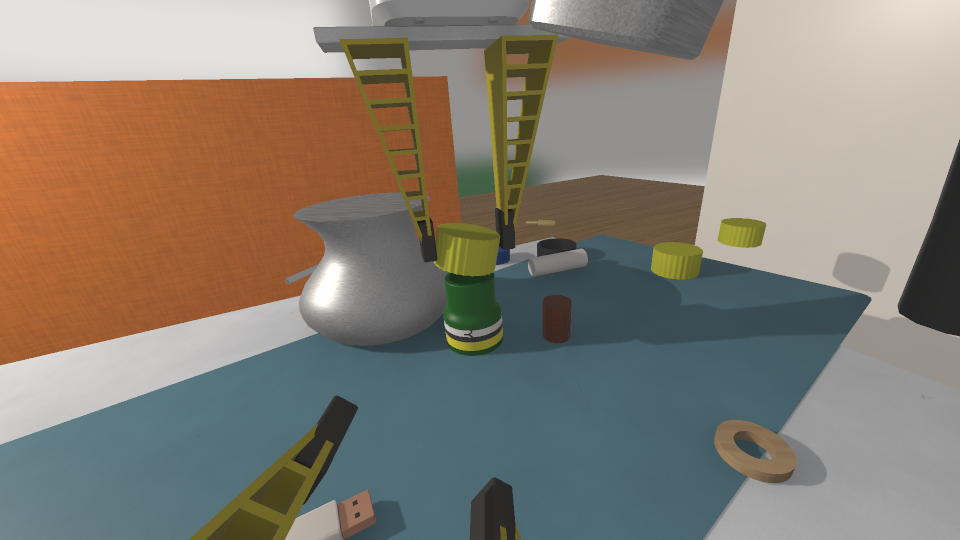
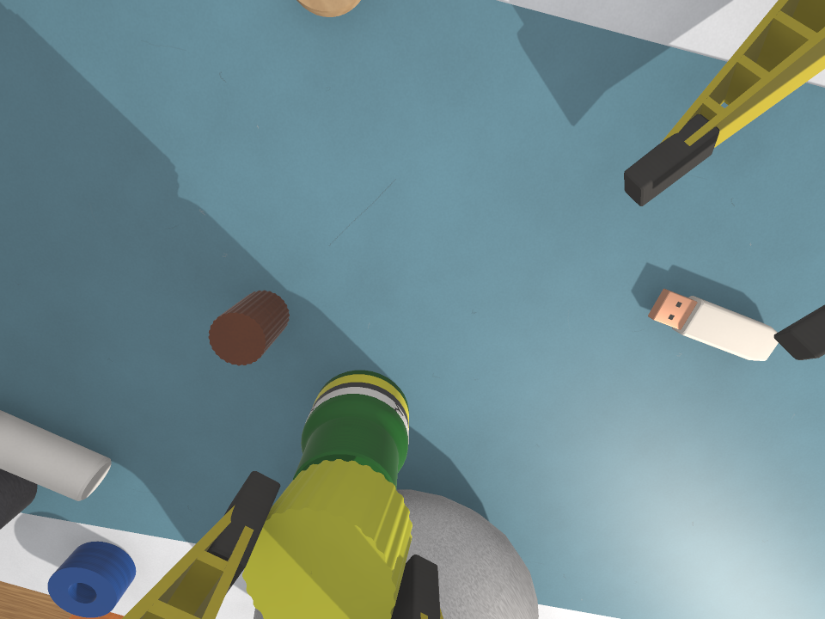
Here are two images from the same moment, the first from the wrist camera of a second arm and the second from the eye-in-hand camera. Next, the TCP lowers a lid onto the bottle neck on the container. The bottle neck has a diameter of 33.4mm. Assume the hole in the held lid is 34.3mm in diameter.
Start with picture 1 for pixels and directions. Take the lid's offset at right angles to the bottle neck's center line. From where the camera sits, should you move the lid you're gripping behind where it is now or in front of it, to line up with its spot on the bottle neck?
Behind
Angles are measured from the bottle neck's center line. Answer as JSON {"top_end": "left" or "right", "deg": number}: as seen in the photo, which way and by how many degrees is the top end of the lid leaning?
{"top_end": "right", "deg": 12.4}
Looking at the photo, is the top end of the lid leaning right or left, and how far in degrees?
Right, 12.4°
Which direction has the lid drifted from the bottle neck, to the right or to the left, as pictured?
It has drifted to the left.
